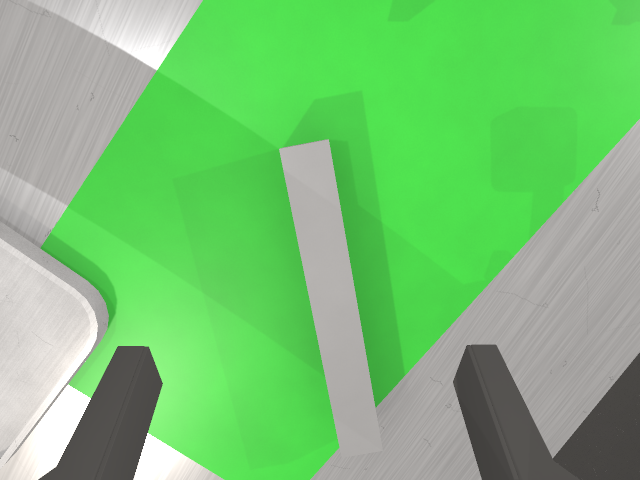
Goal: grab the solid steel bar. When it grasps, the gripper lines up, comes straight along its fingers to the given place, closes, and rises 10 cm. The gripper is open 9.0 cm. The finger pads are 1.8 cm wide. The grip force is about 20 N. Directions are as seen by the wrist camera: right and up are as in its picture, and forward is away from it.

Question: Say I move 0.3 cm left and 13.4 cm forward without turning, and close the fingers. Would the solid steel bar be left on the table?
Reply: No.

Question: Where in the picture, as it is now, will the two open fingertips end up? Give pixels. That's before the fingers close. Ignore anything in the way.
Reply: (237, 299) and (382, 299)

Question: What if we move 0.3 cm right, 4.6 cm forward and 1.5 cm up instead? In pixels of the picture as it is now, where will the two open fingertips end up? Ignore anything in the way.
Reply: (208, 294) and (430, 294)

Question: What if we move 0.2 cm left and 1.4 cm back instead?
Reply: (128, 381) and (469, 379)

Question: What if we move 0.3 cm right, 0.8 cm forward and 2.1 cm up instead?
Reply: (175, 292) and (458, 292)
